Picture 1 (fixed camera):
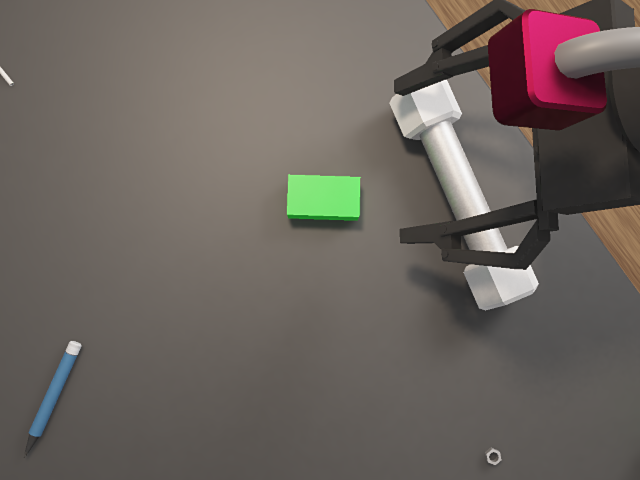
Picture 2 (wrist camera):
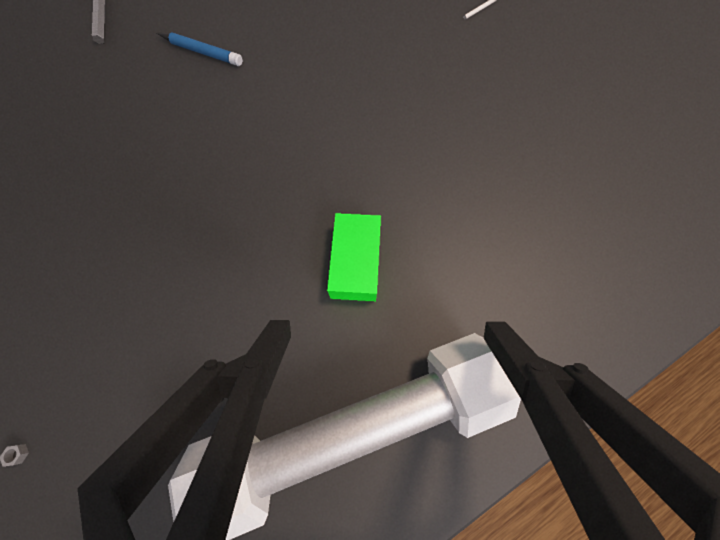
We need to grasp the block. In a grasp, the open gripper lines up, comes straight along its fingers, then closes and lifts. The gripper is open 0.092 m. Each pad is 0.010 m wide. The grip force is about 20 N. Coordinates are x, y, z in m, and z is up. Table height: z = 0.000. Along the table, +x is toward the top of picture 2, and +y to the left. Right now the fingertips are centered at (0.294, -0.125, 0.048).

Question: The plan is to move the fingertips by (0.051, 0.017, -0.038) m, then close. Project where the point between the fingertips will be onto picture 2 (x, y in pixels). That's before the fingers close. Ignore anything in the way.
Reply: (354, 259)

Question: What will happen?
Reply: It's held firmly, and lifts cleanly.
